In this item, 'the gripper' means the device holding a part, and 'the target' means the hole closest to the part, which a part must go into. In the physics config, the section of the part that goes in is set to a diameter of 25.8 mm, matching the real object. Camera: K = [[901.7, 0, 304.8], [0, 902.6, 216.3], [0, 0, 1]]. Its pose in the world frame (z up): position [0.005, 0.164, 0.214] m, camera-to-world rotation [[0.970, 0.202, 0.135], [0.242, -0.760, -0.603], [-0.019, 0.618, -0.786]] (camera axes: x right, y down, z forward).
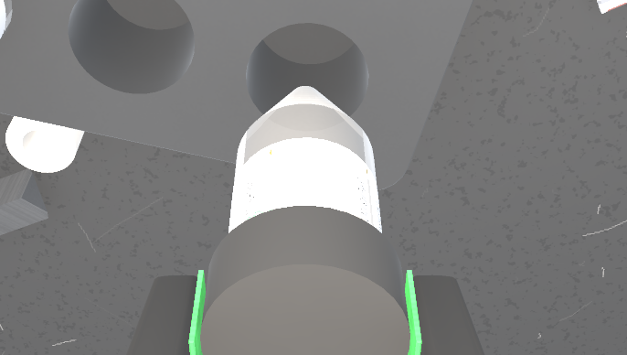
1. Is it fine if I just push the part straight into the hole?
Yes. It's lined up and straight, so push it straight in.
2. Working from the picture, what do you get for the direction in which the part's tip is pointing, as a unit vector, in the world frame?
[-0.02, -0.01, -1.00]
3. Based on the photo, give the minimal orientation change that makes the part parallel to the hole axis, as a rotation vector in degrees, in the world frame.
[0, -1, 0]
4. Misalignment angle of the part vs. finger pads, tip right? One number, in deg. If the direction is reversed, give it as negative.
0
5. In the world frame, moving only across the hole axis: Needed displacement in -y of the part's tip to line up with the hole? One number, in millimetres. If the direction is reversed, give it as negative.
0
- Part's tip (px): x=305, y=99
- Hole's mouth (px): x=307, y=79
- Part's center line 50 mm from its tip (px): x=305, y=255
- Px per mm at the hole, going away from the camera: 4.1
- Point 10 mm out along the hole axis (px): x=306, y=103
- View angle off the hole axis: 30 deg
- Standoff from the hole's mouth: 8 mm
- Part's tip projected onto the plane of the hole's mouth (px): x=305, y=79
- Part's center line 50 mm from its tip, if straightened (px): x=299, y=256
